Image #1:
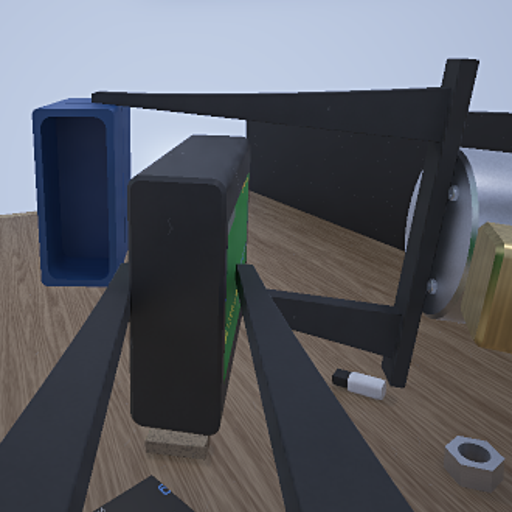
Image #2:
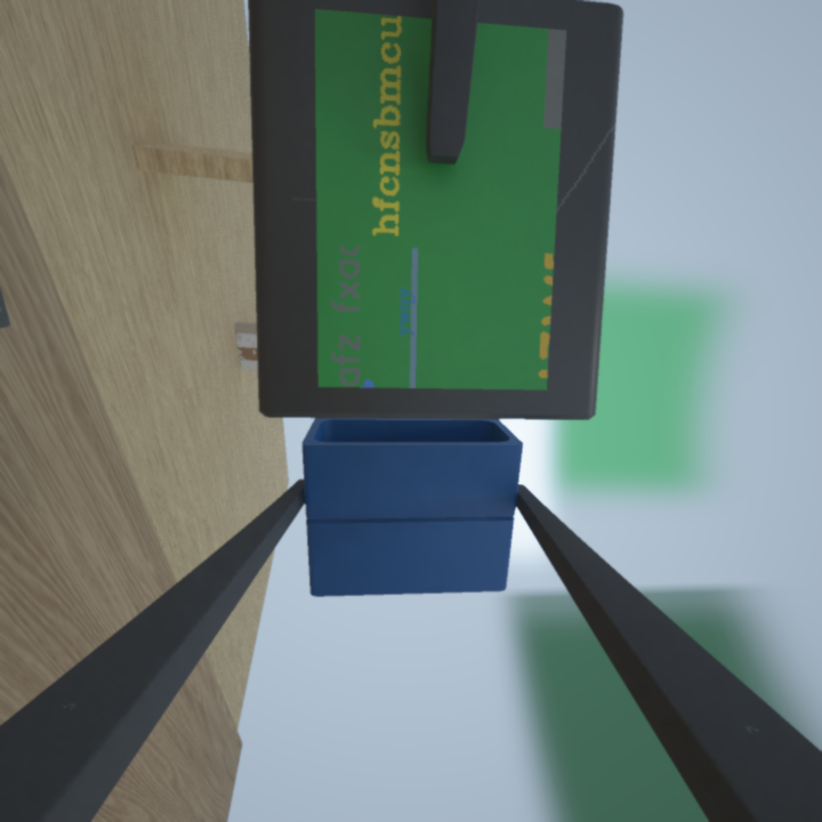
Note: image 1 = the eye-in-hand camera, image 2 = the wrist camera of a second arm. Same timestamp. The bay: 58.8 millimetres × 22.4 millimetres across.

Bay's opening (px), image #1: [76, 201]
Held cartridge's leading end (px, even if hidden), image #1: [216, 224]
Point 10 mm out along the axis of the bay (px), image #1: [69, 209]
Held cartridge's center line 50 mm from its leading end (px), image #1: [186, 288]
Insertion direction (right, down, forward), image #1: [0.01, -0.23, 0.97]
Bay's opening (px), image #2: [411, 430]
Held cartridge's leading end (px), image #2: [426, 414]
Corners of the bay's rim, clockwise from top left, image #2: [322, 419], [492, 420], [514, 442], [311, 442]
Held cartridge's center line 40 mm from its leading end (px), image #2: [431, 184]
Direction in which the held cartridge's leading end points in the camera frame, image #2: [-0.02, 0.99, 0.11]
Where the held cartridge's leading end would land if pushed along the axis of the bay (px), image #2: [422, 505]
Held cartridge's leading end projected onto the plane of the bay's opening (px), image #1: [213, 207]
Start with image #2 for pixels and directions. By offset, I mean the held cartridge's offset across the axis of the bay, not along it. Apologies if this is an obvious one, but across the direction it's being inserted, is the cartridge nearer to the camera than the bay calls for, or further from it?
nearer
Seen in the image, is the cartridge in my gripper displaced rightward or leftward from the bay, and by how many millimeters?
Rightward, 3.4 mm
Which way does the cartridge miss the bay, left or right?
right
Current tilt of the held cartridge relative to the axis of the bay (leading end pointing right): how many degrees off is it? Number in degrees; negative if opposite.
1
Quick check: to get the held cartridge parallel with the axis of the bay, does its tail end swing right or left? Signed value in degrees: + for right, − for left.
1
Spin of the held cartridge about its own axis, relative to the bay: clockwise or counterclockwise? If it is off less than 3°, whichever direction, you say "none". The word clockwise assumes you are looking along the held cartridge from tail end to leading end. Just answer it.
none
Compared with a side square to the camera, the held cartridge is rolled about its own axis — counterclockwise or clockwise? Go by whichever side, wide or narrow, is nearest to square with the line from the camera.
Counterclockwise
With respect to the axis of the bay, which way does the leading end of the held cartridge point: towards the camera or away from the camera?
Towards
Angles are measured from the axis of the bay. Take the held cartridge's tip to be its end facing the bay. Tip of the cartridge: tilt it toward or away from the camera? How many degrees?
Away, 11°
